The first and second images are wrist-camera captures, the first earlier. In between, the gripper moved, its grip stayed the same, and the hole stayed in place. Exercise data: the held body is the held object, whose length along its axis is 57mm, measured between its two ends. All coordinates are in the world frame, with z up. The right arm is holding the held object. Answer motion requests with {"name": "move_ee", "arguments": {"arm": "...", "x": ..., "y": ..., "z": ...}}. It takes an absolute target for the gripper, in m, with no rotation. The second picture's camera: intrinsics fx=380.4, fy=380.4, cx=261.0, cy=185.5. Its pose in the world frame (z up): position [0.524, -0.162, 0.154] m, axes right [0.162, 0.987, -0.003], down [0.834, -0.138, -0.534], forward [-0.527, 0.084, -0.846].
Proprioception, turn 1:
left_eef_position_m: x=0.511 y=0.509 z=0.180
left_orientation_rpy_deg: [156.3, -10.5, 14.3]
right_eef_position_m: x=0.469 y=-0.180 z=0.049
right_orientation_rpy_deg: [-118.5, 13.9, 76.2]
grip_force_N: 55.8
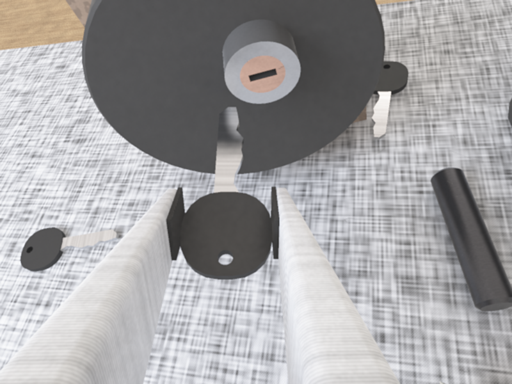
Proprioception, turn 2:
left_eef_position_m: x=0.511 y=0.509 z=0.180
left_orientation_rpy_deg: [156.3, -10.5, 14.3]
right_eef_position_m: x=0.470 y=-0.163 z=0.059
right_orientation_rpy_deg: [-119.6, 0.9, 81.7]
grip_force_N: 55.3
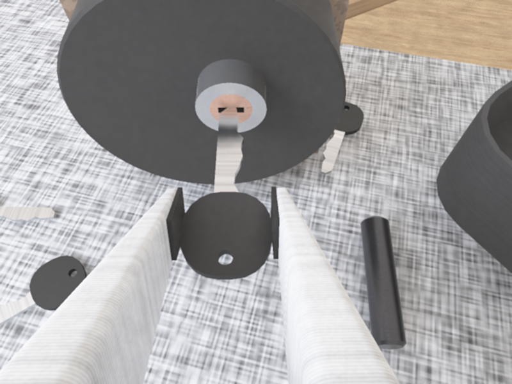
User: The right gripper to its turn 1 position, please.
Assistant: {"name": "move_ee", "arguments": {"arm": "right", "x": 0.469, "y": -0.180, "z": 0.049}}
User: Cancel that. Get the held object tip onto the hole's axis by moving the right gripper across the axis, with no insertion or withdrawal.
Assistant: {"name": "move_ee", "arguments": {"arm": "right", "x": 0.470, "y": -0.163, "z": 0.058}}
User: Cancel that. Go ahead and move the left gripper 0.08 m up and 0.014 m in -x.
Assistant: {"name": "move_ee", "arguments": {"arm": "left", "x": 0.497, "y": 0.509, "z": 0.260}}
